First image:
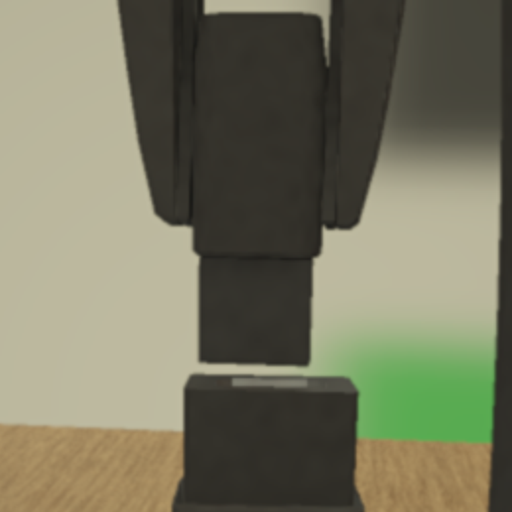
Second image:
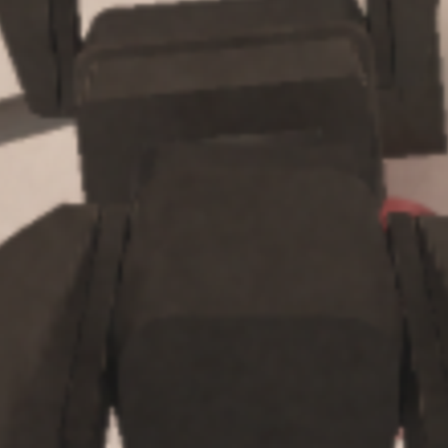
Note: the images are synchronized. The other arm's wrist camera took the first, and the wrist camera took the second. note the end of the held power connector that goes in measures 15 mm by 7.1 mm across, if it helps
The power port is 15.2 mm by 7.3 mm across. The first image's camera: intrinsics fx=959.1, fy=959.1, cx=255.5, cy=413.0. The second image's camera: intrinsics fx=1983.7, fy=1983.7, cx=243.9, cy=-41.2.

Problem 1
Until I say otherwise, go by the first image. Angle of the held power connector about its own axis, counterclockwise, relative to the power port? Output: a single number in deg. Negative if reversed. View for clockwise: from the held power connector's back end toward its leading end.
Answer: -6

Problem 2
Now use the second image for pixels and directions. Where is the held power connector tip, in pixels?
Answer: (255, 188)

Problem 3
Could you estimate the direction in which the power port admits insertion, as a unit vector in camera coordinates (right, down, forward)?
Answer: [0.00, -0.15, 0.99]

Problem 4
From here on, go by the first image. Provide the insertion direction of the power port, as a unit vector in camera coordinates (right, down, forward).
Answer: [-0.02, 0.98, 0.18]

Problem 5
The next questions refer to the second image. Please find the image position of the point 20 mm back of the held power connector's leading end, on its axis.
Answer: (256, 267)

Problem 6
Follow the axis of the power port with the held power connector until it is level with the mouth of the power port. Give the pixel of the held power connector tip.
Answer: (255, 179)

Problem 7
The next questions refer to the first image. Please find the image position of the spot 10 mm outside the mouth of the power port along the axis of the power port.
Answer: (272, 309)

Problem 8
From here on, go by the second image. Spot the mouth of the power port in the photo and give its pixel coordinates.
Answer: (228, 181)

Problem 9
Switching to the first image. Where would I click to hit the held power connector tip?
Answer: (255, 362)

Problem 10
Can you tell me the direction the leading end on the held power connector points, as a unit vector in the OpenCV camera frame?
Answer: [-0.02, 0.98, 0.18]

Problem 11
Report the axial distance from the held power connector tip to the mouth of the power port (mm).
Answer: 2.7

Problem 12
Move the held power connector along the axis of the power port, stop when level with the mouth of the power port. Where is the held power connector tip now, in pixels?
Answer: (255, 382)

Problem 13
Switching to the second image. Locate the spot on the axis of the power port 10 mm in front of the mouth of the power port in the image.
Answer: (227, 217)

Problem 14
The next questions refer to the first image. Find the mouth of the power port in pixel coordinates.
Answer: (270, 382)

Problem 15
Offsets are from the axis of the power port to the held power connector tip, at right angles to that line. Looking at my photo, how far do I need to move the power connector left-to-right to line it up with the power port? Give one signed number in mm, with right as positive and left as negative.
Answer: +2.1 mm
